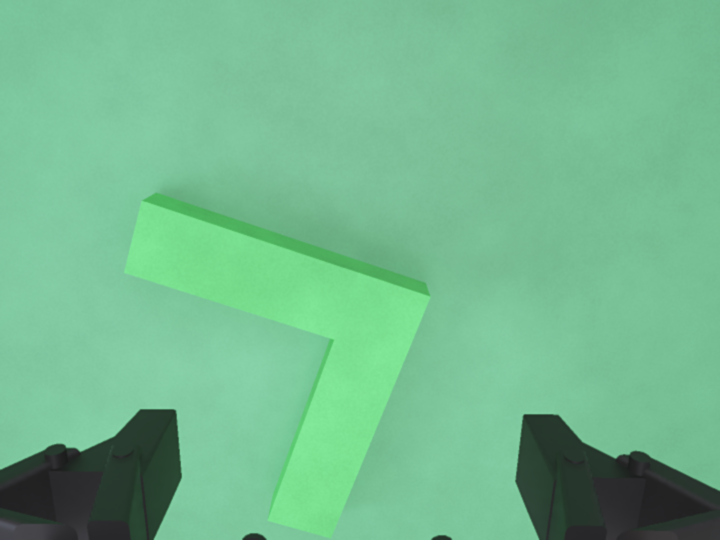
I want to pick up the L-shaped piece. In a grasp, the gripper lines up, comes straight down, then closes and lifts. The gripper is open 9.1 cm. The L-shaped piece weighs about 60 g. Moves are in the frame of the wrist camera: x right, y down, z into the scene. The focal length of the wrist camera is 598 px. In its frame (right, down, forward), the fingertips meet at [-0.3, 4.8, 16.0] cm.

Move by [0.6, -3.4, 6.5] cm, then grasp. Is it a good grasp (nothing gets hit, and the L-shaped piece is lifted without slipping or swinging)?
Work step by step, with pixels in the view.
Open fingertips: [247, 304] and [488, 308]
Their height above the table: -0.7 cm
Way in: a finger hits the L-shaped piece at [235, 298].
Answer: No.
